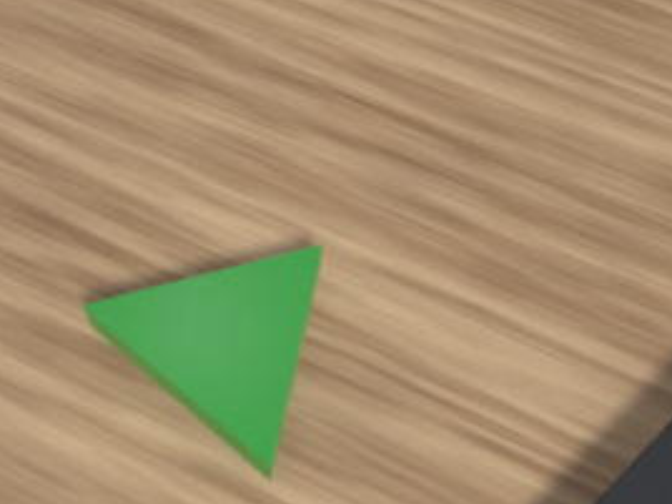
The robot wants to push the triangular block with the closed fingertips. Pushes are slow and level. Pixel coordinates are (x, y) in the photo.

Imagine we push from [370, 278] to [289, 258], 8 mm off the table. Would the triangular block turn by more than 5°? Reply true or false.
true
